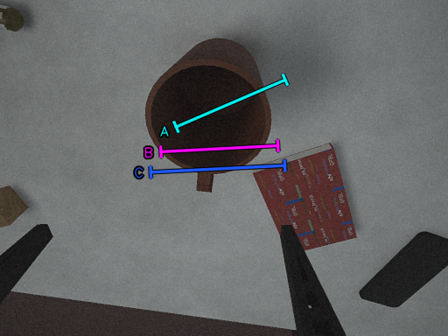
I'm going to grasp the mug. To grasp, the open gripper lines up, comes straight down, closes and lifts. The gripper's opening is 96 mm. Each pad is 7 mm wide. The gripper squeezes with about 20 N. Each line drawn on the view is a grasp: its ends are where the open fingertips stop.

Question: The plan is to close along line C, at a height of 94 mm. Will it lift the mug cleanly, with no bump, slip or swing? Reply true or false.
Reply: false
